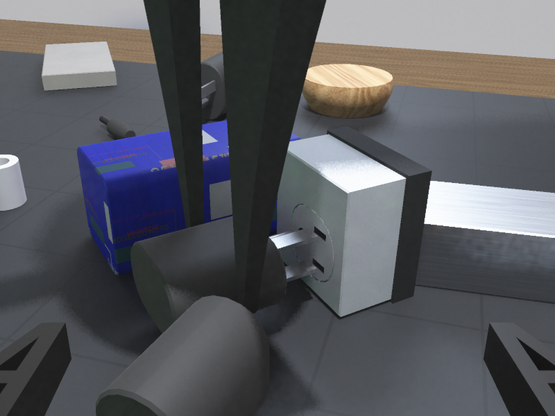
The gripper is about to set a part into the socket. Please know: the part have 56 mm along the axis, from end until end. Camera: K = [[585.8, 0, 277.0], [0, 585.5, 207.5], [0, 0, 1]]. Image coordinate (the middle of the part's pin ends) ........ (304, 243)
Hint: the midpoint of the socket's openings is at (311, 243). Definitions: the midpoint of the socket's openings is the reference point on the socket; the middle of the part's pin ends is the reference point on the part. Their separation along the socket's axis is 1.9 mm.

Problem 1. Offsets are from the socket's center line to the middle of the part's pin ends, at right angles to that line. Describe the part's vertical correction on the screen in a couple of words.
Move it down
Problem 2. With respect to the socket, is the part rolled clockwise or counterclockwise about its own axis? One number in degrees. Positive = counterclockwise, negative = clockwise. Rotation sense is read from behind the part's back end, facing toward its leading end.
0
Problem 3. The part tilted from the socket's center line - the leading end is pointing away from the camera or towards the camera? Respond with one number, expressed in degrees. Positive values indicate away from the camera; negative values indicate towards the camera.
+2
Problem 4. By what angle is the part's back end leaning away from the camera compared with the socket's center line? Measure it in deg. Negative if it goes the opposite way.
-2
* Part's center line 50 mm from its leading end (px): (168, 285)
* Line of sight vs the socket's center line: 62°
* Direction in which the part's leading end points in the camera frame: [0.85, -0.23, 0.47]
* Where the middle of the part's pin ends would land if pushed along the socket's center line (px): (309, 241)
